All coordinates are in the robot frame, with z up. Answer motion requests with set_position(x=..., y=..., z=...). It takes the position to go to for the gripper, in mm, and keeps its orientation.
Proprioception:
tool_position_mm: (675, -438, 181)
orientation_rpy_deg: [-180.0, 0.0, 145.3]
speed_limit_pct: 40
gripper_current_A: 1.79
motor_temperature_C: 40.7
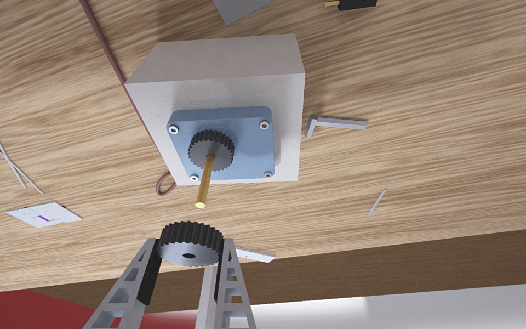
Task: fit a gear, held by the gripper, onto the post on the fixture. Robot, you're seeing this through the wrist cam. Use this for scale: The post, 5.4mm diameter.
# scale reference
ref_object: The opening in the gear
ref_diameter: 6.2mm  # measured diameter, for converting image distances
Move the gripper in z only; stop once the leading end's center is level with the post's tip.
set_position(x=675, y=-438, z=162)
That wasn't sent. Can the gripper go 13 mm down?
set_position(x=675, y=-438, z=168)
